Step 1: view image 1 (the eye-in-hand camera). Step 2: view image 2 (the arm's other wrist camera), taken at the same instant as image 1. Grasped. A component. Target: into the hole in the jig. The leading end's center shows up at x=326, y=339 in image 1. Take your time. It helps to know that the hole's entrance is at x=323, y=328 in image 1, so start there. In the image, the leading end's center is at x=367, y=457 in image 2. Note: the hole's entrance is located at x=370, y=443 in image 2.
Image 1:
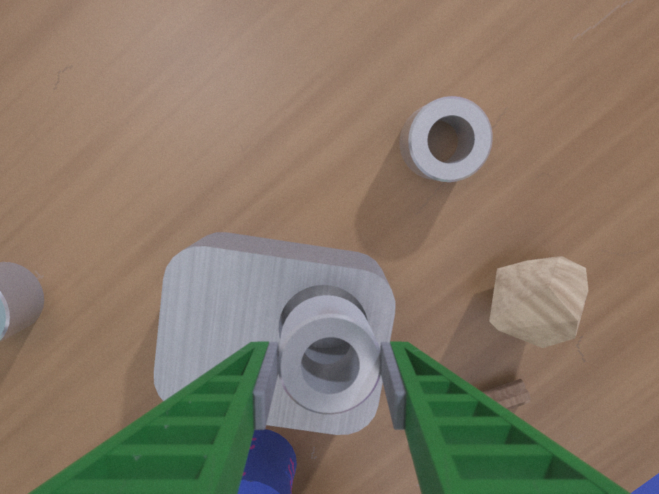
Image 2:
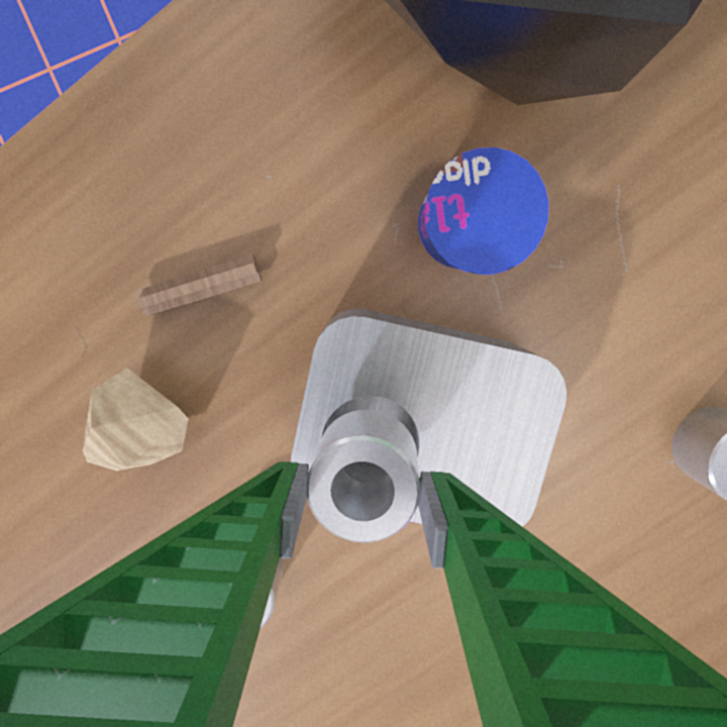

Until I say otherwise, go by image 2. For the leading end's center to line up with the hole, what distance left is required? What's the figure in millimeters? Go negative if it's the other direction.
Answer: -0.8
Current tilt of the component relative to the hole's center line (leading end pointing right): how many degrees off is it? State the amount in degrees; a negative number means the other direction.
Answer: 3
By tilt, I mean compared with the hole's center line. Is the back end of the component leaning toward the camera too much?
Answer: No
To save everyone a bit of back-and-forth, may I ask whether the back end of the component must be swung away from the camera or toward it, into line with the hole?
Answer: Toward
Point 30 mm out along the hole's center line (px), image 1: x=321, y=372
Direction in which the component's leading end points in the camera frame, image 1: [-0.06, -0.13, 0.99]
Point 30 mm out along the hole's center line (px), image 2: x=372, y=489
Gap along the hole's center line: 9.5 mm
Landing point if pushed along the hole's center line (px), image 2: x=367, y=444
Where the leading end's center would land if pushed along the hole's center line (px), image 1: x=326, y=327
